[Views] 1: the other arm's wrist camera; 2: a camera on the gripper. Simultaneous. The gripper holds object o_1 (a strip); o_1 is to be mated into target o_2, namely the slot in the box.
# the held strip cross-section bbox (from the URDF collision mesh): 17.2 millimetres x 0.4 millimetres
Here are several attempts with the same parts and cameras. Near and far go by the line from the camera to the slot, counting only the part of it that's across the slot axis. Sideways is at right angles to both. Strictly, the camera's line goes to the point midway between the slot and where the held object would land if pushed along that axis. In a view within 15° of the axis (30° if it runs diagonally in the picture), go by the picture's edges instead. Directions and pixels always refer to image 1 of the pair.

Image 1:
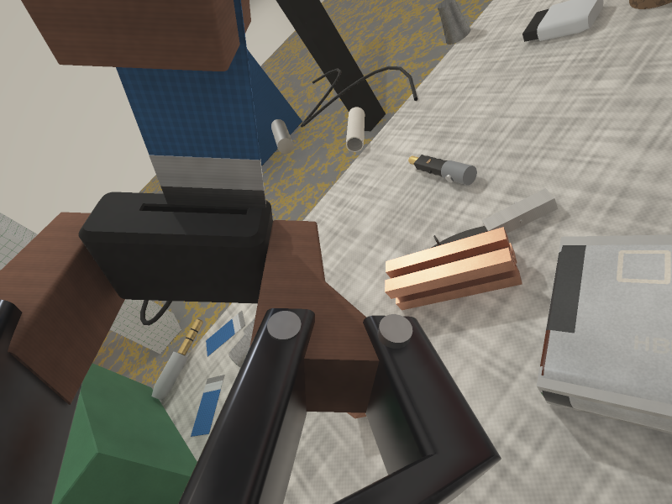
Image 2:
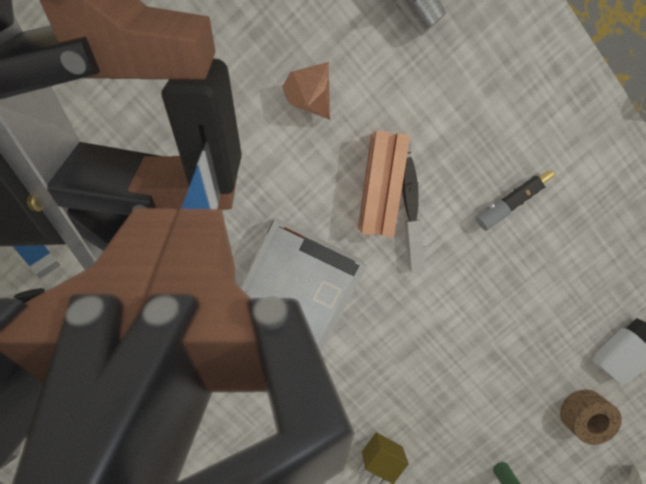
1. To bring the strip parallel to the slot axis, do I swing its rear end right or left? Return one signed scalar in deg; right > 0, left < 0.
0
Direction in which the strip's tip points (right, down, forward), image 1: [-0.05, 0.67, 0.74]
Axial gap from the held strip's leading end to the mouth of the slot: 0.2 mm

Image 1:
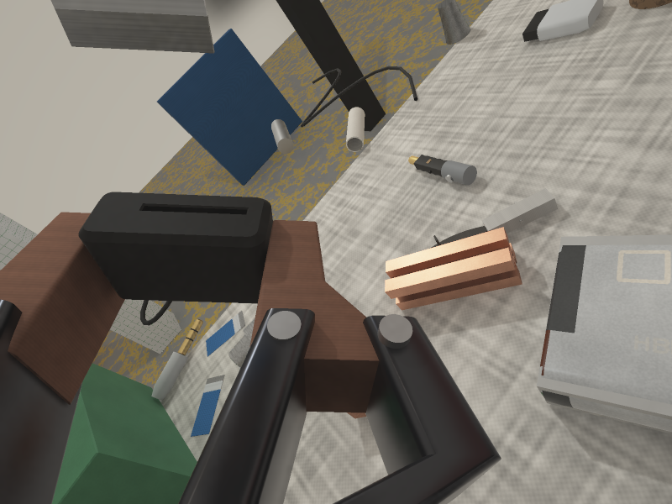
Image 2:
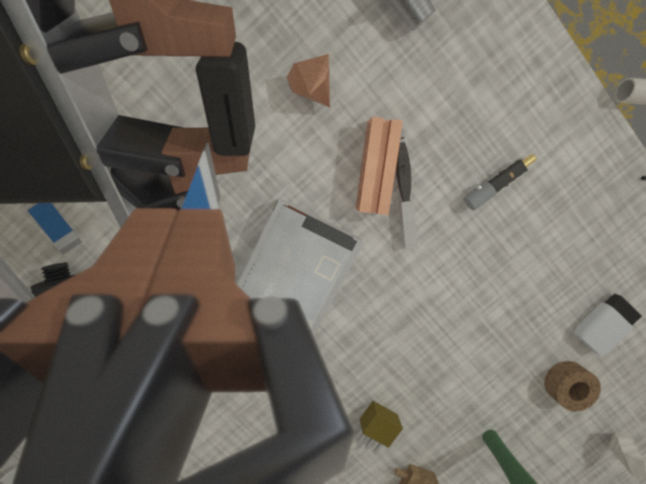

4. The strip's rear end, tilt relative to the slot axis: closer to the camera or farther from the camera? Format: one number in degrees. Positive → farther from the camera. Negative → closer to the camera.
0

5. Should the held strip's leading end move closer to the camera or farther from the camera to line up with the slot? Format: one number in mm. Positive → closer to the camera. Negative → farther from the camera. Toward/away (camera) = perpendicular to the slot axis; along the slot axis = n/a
0.0

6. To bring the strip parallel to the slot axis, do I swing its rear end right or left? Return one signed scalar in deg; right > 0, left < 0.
0
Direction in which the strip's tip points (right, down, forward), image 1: [-0.04, 0.67, 0.75]
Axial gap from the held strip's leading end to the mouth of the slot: 26.0 mm
